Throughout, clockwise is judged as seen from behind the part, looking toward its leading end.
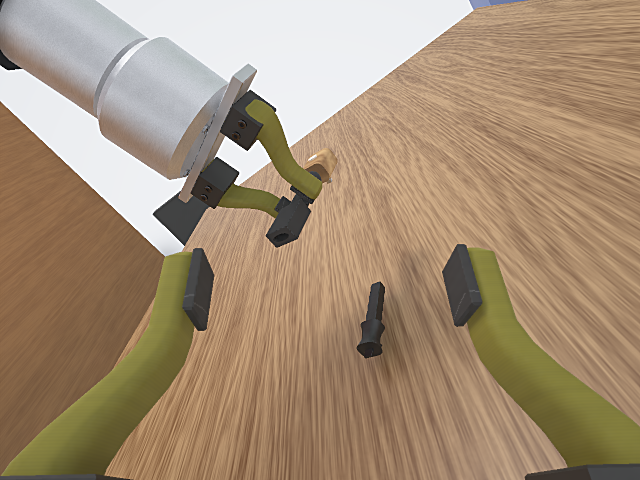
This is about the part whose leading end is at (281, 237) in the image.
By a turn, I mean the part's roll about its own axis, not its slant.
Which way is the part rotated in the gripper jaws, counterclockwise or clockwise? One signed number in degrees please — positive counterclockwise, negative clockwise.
+20
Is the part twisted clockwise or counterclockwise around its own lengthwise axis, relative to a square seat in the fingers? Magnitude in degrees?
Counterclockwise, 20°
